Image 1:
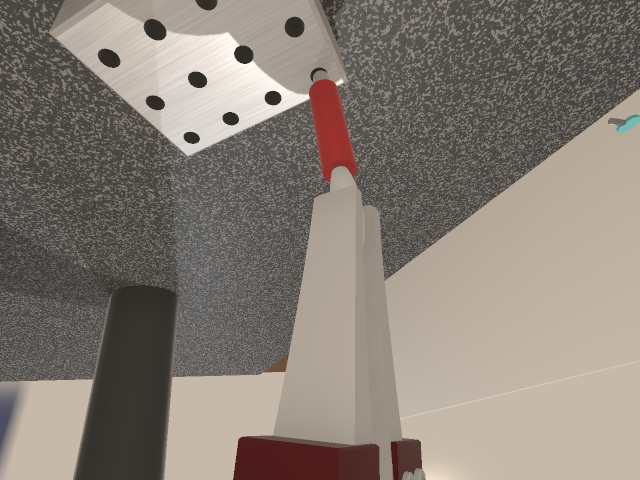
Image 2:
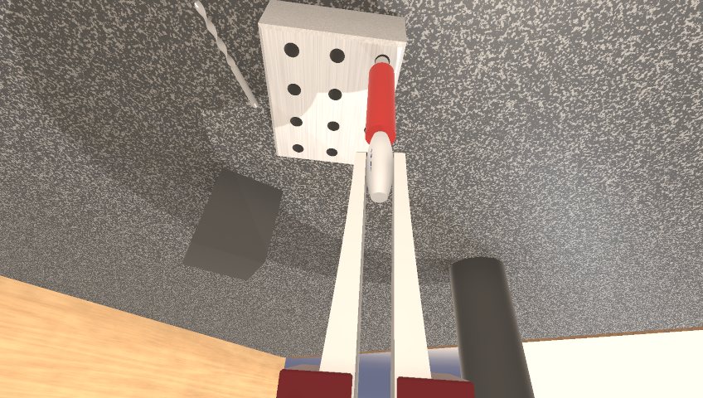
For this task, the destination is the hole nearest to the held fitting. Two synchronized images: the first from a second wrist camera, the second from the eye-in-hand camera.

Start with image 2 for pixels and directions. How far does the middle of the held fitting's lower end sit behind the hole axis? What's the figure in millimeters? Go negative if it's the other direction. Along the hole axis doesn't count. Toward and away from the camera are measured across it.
-0.6
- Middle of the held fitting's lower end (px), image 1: (320,77)
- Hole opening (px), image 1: (319,75)
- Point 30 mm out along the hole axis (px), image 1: (328,125)
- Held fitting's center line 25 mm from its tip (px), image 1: (328,118)
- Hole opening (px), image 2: (382,61)
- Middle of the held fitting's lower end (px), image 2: (381,62)
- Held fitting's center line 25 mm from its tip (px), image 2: (381,94)
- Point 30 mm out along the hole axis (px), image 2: (381,100)
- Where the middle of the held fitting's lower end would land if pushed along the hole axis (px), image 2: (381,60)
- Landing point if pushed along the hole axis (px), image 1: (319,74)
